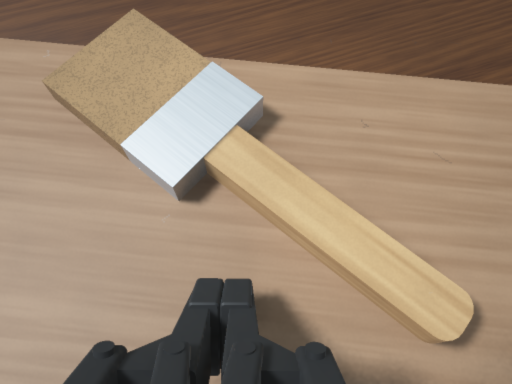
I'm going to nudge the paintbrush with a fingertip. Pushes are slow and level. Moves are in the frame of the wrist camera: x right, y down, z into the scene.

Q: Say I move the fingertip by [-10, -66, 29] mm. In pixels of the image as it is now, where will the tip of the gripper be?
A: [204, 115]

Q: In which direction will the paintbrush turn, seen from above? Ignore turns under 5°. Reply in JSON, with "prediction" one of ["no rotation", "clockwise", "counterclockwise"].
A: {"prediction": "no rotation"}
